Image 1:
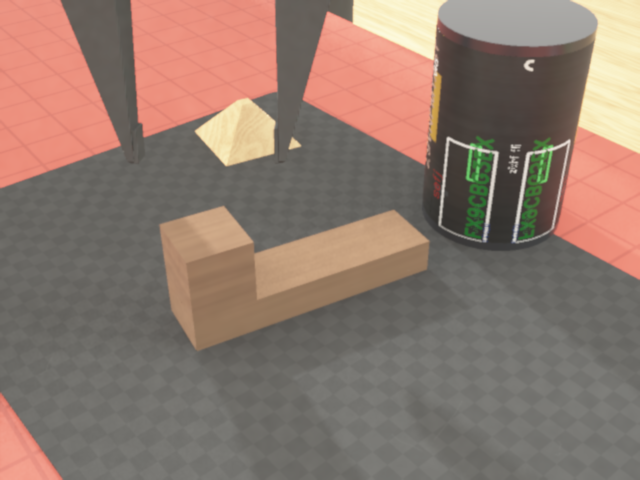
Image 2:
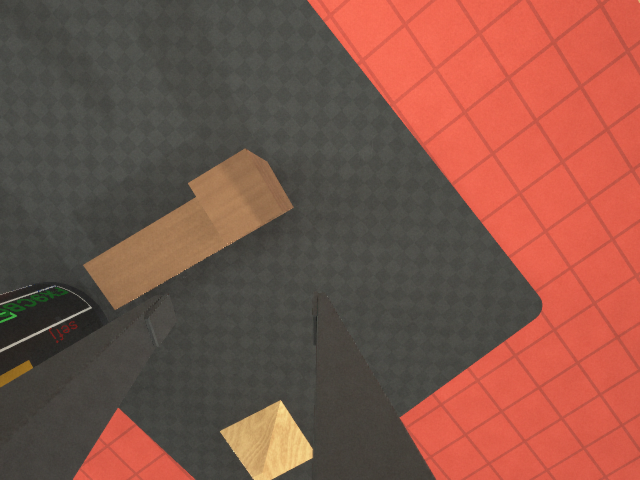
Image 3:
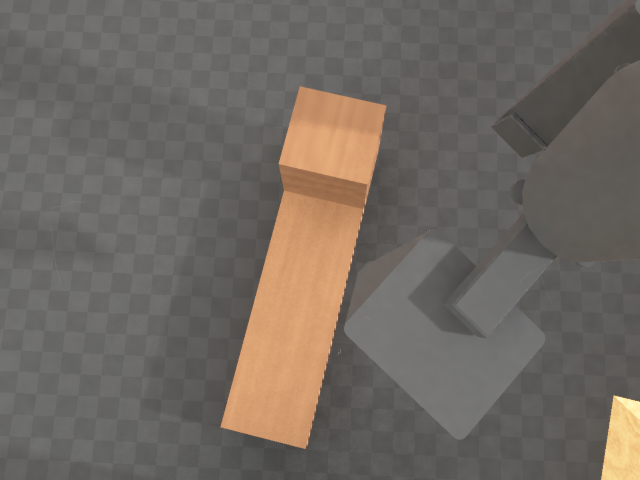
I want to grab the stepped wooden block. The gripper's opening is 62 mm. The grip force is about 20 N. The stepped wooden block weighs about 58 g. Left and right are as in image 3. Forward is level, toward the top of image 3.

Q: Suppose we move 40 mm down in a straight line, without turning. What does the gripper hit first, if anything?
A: Nothing
